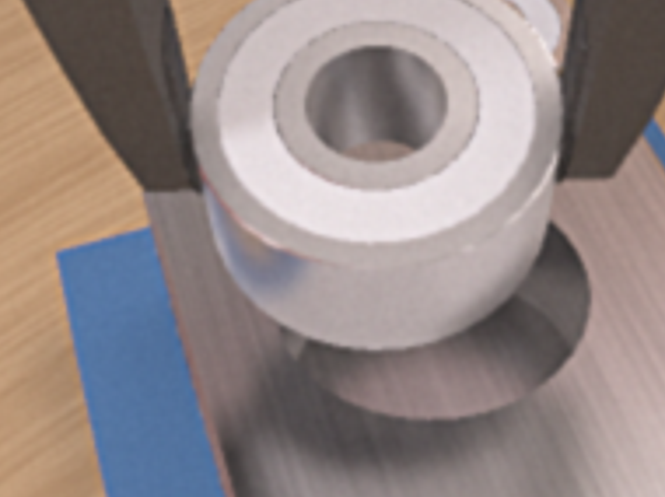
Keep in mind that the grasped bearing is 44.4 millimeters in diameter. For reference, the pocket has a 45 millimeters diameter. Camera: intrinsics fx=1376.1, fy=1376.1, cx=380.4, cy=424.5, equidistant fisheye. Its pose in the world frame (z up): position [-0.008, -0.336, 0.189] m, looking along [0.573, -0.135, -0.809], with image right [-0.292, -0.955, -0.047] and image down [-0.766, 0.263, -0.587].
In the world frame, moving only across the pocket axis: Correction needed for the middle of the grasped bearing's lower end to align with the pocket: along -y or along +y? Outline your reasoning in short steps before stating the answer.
Move right ≈ 6.7 mm, along [-0.27, -0.96, 0.00]
Move to the far side ≈ 0.3 mm, along [0.96, -0.27, 0.00]
y: 6.7 × -0.96 + 0.3 × -0.27 = -6.5 mm
=> -y

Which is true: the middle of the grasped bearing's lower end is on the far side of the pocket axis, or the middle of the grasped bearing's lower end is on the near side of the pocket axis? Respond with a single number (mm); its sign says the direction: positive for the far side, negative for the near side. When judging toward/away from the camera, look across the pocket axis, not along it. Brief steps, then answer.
Leading end at [379, 195], pocket at [433, 291]
Gap along the axis ≈ 19.9 mm
Pushed straight in, it lands at [385, 295]
Its miss has a component of 1.6 px to the near side
Scale that way ≈ 5.27 px/mm
Offset = 1.6 / 5.27 = 0.3 mm
=> -0.3

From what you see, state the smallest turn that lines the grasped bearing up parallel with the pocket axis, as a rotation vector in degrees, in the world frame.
[3, 15, 0]

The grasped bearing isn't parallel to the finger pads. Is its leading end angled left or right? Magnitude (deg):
0°

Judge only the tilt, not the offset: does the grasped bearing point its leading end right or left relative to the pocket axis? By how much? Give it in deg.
1° left

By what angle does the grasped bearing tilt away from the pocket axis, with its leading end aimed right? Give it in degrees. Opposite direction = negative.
-1

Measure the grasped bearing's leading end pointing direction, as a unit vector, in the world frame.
[0.26, -0.05, -0.97]

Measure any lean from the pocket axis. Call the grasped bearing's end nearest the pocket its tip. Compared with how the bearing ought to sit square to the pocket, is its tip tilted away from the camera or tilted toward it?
Away from the camera

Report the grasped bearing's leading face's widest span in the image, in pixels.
336

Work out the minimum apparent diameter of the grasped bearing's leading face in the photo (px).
288

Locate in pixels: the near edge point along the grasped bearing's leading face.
[383, 349]

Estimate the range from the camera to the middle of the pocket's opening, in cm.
19.6 cm

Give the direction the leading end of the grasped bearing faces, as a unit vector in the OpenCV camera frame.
[0.01, 0.36, 0.93]
